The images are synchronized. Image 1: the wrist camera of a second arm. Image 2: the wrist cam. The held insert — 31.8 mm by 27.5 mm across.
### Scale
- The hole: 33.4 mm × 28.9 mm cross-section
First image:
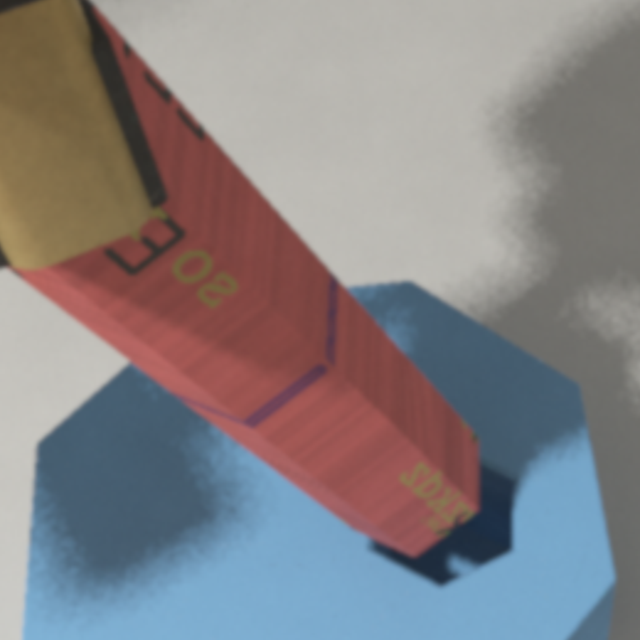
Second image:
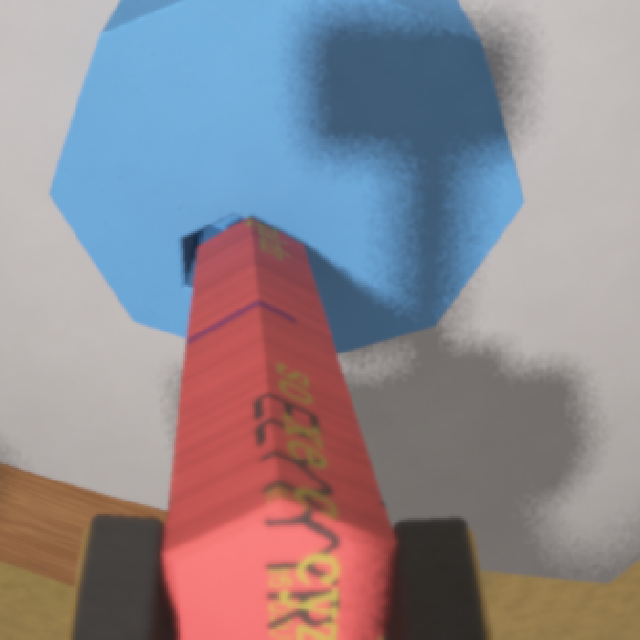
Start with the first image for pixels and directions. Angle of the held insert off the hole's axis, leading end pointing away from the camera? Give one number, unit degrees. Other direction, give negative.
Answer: +4
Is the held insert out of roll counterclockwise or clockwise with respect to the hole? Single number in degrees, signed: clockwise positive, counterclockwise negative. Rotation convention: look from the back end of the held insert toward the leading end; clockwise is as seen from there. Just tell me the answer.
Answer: 0
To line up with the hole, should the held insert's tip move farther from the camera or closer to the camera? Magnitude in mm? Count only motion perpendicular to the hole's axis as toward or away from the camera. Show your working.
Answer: The first image: leading end at (418, 486), hole at (444, 512)
The second image: leading end at (251, 272), hole at (235, 265)
Let g be the gap along the axis, d the offset away from the first image's camera, and s the offset to the right in the first image
s ≈ -4.5 mm
In the first image it looks 5.9 mm out along the axis: 0.5 g + 0.87 d + 0.02 s = 5.9
In the second image it looks 4.3 mm across the axis (right is positive): 0.96 d - 0.27 s = 4.3
Solving: g = 6.4 mm, d = 3.2 mm
=> 3.2 mm closer
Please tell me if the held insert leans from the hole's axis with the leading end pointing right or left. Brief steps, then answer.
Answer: Leading end at (418, 486)
50 mm back along its center line: (293, 371)
If it were straight, that would be at (393, 332)
The difference has a component of 104.5 px left
At about 6.03 px/mm, that's 104.5 / 6.03 = 17.3 mm
Its back end leans asin(17.3 / 50) = 20° that way, so its leading end points right
=> Right
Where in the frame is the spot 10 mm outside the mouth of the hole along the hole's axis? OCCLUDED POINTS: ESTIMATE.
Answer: (440, 487)
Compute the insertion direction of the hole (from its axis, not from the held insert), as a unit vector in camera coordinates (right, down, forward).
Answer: [-0.01, 0.47, 0.88]
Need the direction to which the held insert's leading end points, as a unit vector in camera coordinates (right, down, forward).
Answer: [0.32, 0.34, 0.88]
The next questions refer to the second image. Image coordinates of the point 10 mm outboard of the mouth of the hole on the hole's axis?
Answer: (233, 289)
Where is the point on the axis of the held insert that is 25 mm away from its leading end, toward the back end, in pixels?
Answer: (253, 306)
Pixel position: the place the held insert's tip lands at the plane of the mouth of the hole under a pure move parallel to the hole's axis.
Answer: (251, 257)
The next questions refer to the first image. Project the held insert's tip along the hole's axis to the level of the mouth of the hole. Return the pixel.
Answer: (420, 502)
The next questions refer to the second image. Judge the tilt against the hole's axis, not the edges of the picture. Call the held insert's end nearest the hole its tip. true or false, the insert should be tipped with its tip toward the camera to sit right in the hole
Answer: true
